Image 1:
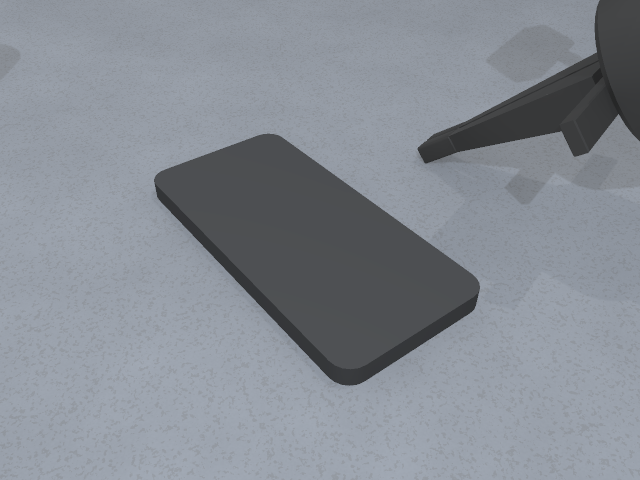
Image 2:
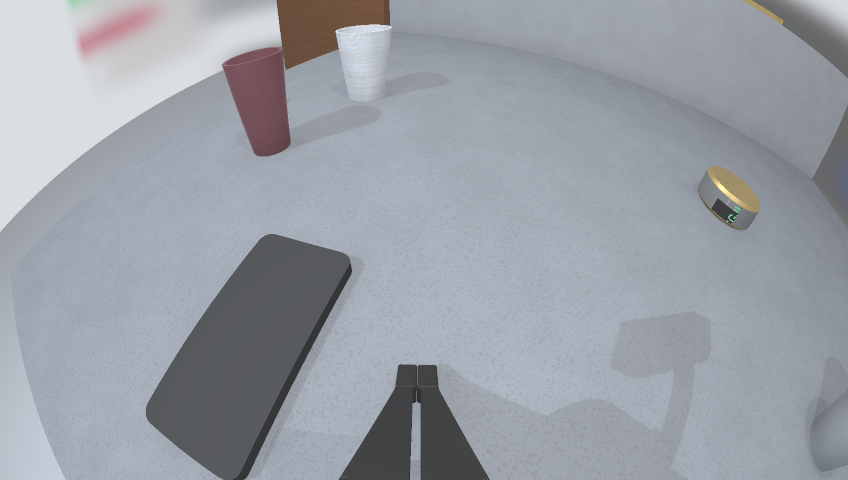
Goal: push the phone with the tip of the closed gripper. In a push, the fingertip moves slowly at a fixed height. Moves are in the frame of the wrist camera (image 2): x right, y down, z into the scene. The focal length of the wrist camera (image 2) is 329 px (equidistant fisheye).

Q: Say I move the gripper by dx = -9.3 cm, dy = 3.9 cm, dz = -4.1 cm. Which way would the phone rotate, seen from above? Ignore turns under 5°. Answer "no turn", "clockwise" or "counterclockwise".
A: clockwise
